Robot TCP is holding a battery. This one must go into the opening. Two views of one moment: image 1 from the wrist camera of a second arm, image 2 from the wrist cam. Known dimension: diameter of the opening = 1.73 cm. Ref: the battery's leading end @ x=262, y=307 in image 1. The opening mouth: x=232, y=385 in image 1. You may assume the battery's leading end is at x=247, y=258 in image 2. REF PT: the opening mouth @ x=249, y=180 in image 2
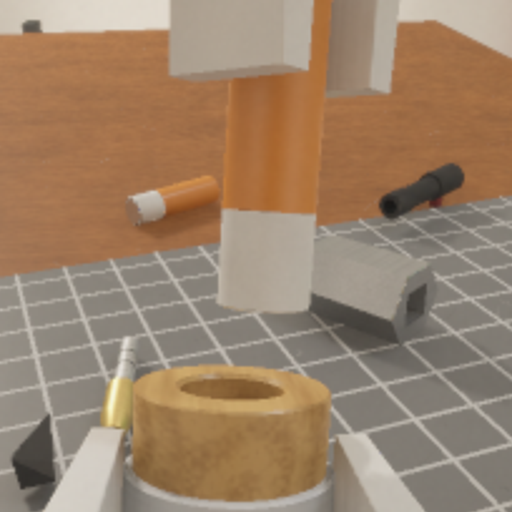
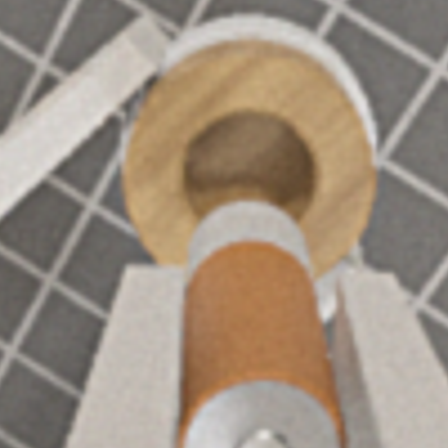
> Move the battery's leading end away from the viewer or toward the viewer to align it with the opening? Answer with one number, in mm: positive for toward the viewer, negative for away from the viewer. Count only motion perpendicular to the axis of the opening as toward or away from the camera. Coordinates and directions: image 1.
-4.1
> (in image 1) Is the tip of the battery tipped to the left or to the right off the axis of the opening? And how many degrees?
1° left
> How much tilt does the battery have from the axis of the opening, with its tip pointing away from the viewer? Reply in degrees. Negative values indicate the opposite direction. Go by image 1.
0
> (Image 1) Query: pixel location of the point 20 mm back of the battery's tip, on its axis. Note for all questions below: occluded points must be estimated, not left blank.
x=271, y=176
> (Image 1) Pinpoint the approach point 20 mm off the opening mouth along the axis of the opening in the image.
x=237, y=263
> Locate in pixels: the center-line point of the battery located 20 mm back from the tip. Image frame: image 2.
x=252, y=320
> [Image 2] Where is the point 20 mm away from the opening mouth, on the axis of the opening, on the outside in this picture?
x=251, y=226
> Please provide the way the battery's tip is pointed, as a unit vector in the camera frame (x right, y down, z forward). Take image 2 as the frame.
[-0.05, -0.22, 0.98]
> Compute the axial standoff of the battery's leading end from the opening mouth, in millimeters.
13.7
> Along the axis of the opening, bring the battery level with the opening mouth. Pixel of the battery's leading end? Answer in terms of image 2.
x=246, y=225
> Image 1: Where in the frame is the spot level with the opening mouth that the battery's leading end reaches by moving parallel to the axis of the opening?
x=258, y=392
